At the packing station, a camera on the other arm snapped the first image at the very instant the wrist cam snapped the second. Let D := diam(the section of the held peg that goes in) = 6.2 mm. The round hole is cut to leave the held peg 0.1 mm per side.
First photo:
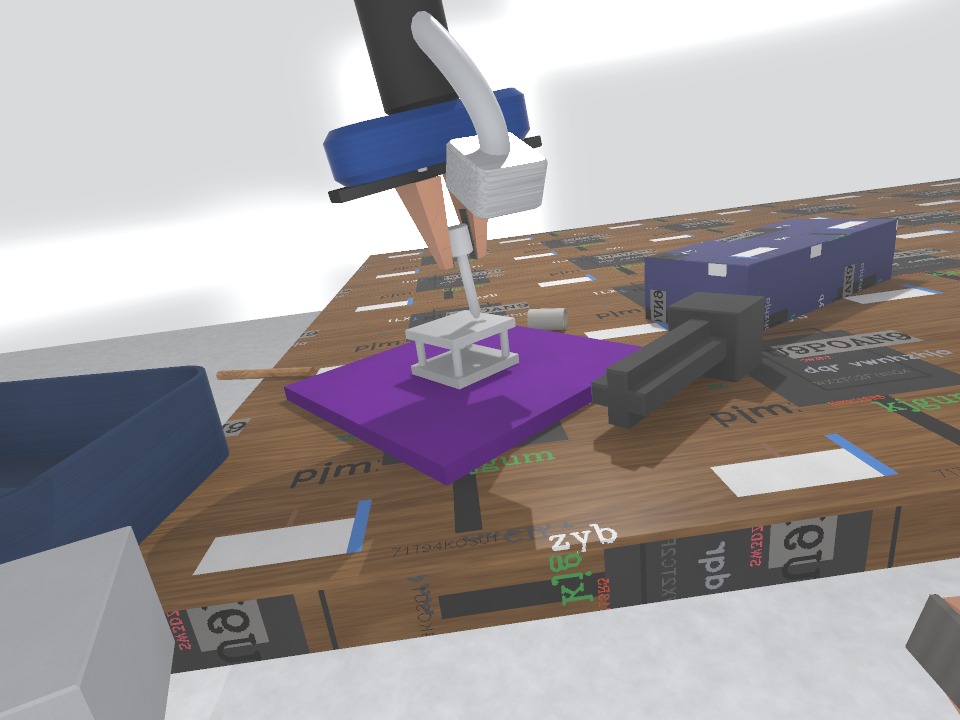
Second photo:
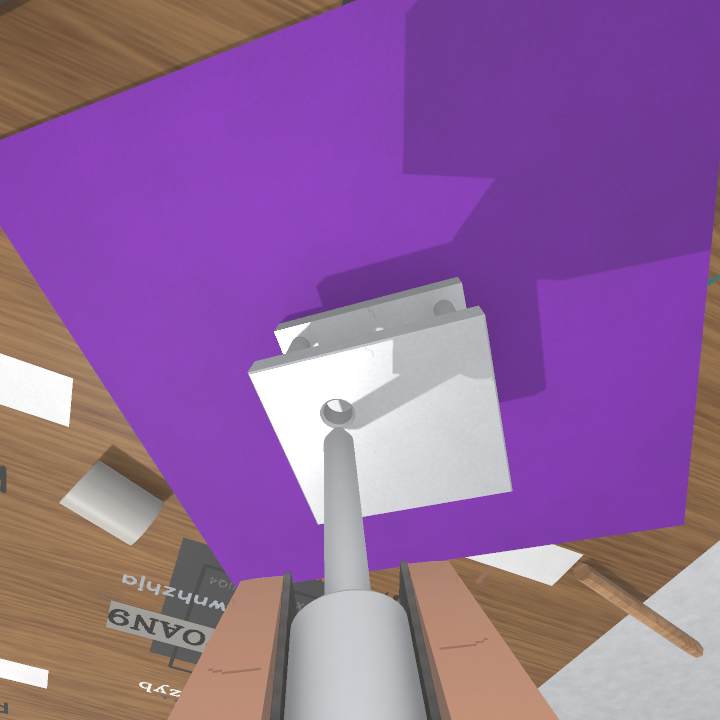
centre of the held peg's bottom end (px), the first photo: [477, 317]
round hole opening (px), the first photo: [480, 321]
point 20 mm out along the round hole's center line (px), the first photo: [476, 289]
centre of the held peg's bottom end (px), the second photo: [337, 431]
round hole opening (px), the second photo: [337, 414]
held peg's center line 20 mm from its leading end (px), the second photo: [342, 501]
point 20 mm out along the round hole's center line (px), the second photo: [326, 479]
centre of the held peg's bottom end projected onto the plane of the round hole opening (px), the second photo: [338, 426]
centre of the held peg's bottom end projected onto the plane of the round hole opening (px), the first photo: [477, 320]

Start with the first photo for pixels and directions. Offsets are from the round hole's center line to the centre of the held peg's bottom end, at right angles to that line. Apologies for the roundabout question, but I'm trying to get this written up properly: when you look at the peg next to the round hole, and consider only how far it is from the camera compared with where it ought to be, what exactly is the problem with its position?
It's too far from the camera

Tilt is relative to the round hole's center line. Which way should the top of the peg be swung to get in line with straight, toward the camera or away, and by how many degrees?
Away from the camera, 3.8°

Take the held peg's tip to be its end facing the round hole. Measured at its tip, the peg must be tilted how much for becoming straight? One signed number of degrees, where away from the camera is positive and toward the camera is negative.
-3.8°

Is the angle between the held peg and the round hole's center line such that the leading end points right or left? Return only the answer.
right
